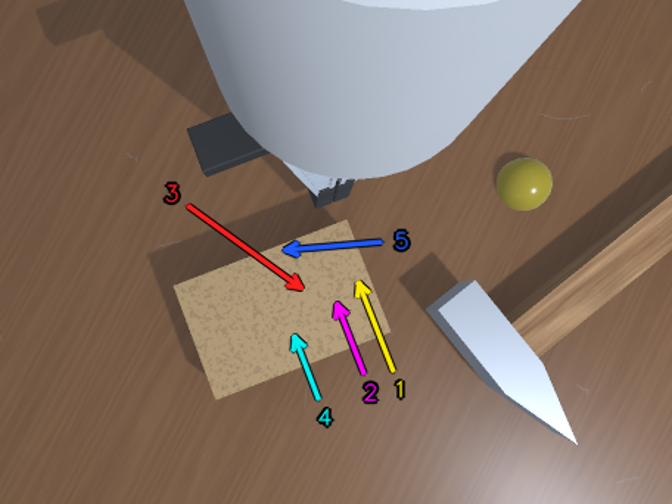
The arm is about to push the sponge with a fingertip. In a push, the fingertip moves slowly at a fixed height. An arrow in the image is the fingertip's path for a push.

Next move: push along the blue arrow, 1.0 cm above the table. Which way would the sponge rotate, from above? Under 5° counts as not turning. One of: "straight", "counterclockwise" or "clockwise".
counterclockwise

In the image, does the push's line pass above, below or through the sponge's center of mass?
Above it

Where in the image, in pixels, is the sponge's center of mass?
[283, 308]

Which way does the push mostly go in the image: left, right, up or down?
left
